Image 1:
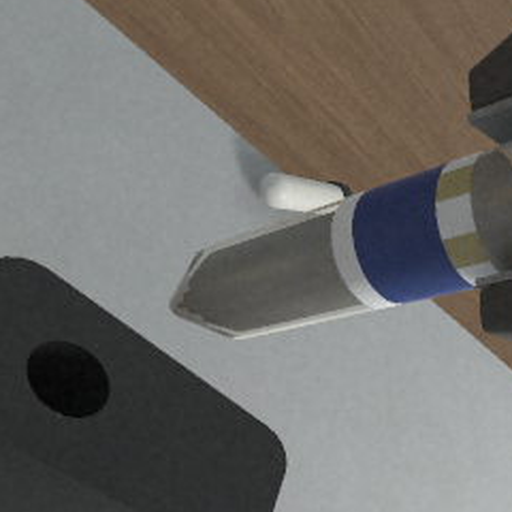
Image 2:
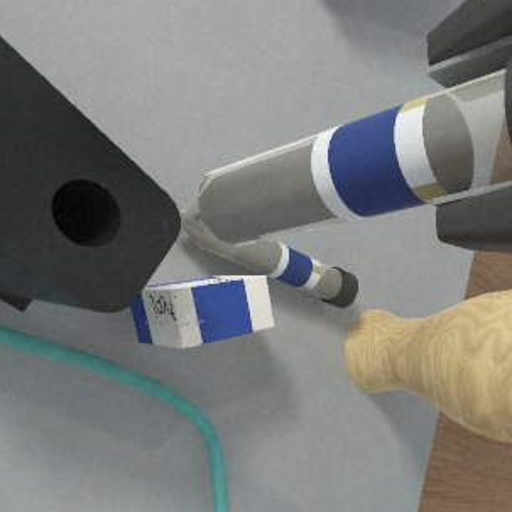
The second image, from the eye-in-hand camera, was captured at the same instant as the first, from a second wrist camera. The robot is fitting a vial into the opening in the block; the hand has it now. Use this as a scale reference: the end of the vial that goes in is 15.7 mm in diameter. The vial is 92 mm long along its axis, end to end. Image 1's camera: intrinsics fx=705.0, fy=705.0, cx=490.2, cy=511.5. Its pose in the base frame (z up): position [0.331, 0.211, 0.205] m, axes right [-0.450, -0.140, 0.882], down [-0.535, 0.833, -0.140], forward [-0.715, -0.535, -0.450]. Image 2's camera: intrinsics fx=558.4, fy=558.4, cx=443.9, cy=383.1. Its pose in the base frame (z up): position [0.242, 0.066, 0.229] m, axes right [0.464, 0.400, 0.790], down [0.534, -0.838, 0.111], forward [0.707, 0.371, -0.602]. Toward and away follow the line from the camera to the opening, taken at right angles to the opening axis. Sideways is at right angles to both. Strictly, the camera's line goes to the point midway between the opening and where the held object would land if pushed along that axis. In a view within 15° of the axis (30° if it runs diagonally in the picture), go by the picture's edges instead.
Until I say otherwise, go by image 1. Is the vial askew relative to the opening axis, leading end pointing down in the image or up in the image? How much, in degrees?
Up, 9 deg

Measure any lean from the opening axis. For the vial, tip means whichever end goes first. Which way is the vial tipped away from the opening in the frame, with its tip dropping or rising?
rising

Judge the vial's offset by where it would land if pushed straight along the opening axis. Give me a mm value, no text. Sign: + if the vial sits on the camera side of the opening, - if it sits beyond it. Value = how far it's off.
1
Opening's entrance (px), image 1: (70, 379)
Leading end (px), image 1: (179, 306)
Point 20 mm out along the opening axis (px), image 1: (121, 349)
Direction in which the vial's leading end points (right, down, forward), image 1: [-0.85, 0.01, 0.53]
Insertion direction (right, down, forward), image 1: [-0.83, 0.19, 0.53]
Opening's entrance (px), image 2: (87, 213)
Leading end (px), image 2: (191, 219)
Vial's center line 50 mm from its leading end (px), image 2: (361, 171)
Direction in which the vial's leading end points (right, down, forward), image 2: [-0.85, 0.01, 0.53]
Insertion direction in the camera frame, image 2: [-0.84, -0.16, 0.52]
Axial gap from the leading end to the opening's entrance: 42 mm
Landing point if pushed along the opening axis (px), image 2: (94, 217)
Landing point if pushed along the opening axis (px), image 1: (61, 375)

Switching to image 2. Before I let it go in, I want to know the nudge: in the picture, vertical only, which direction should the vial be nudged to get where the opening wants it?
Up

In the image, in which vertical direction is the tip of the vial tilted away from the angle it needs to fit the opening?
Down

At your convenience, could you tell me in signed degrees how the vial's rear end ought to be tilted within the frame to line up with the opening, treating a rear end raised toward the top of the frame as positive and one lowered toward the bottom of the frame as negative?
-10°
